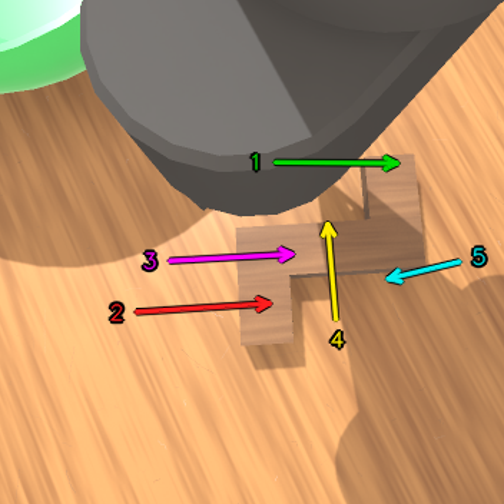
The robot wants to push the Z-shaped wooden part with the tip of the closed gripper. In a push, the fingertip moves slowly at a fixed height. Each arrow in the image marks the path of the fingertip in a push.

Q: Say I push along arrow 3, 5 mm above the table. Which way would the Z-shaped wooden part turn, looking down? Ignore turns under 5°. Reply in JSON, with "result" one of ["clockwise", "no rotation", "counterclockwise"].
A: {"result": "no rotation"}
